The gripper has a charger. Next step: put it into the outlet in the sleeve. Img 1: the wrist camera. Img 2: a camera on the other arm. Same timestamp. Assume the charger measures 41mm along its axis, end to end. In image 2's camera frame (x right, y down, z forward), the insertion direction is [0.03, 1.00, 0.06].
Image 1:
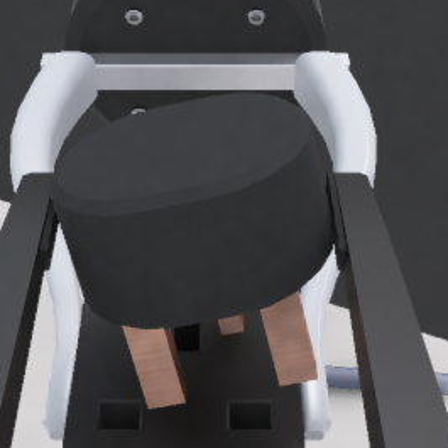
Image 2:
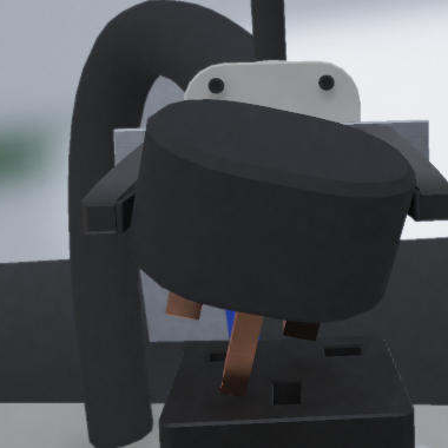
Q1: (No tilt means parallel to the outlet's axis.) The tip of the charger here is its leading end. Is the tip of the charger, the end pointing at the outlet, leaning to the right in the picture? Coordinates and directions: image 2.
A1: No

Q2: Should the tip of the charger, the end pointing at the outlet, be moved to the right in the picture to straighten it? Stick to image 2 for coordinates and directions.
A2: Yes

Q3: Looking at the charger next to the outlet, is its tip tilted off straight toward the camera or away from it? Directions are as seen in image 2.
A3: Its tip is tilted off away from the camera.

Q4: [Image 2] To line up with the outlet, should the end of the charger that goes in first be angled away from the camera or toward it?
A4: toward

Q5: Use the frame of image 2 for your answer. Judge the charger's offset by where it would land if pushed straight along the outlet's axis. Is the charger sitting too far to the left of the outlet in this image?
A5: Yes

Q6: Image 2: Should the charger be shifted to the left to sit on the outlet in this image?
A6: No

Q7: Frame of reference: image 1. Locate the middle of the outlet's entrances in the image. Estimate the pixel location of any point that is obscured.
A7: (185, 364)

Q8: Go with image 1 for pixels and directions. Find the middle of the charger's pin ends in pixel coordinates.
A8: (233, 348)

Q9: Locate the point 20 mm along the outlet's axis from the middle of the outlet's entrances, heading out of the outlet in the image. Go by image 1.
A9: (184, 286)

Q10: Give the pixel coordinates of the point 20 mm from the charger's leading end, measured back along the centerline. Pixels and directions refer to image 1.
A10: (206, 251)

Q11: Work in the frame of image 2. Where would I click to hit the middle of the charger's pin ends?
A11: (237, 353)

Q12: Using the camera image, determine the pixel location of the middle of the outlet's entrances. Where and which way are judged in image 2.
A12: (286, 373)

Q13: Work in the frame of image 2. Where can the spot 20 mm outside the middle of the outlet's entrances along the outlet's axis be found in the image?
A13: (282, 261)

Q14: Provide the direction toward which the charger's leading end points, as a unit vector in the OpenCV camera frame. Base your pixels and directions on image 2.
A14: [-0.21, 0.94, 0.28]

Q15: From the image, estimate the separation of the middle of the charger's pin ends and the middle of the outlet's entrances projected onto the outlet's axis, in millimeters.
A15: 3.9

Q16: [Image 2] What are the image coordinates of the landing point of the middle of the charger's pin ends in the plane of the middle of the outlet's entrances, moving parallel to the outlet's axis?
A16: (238, 375)

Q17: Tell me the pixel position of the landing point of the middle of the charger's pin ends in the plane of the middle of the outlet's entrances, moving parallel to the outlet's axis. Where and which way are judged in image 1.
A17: (233, 363)

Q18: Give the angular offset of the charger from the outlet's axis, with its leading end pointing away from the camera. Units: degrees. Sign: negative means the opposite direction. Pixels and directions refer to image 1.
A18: -14

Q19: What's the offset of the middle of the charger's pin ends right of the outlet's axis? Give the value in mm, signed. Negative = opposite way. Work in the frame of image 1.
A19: 8.4

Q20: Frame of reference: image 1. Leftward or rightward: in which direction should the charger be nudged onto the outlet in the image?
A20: Leftward
